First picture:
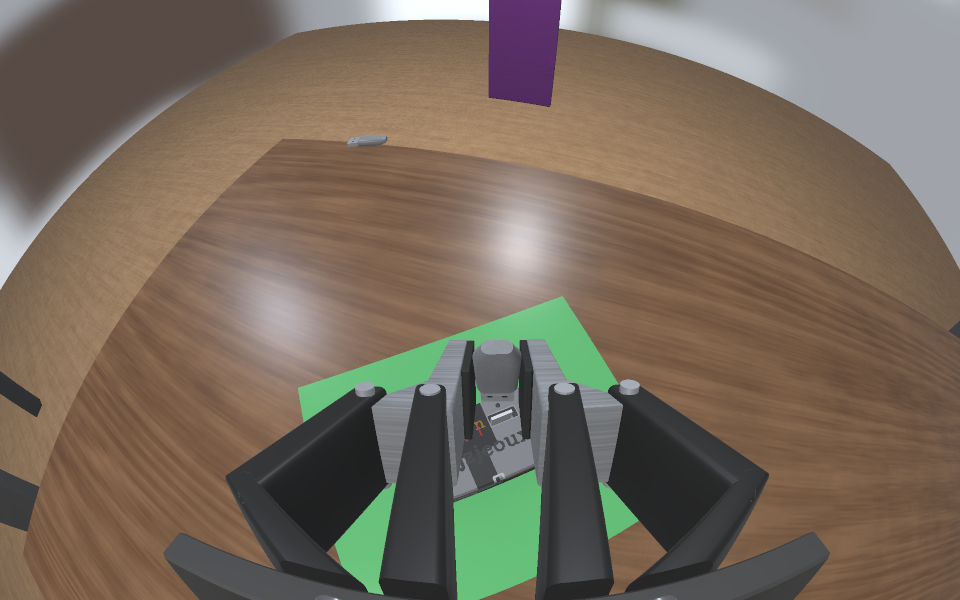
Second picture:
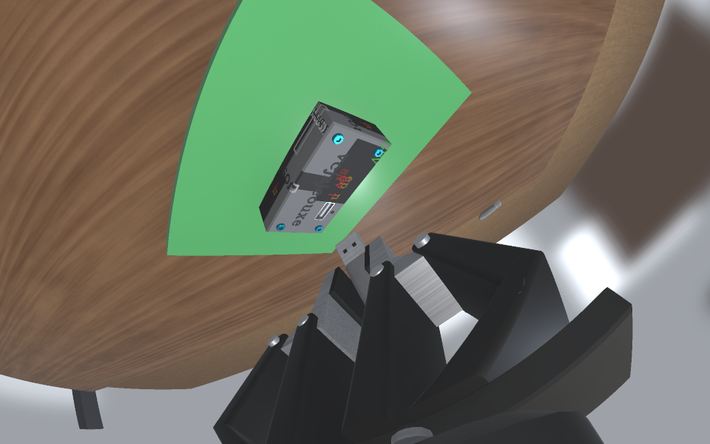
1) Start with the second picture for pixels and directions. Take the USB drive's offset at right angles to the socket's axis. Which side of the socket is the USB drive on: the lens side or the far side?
the far side

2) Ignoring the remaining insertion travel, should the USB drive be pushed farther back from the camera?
No.

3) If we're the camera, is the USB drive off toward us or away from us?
away from us

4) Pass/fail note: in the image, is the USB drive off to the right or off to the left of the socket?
Off to the right

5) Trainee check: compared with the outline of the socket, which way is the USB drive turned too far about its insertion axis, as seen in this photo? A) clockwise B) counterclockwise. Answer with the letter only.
A

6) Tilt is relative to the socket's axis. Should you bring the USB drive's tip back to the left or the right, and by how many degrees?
The right, 1.9°

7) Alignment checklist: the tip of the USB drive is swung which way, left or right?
left
